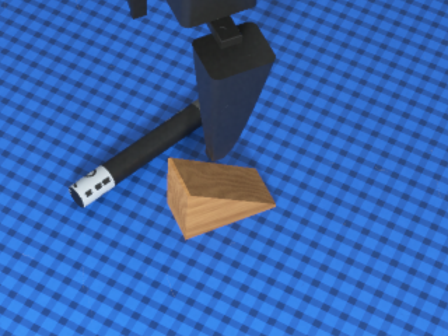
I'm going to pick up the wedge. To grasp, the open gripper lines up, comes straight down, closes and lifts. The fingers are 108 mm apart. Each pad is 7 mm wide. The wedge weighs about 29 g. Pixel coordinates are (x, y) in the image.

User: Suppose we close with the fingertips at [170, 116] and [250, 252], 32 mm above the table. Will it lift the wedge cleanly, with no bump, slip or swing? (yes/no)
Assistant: yes
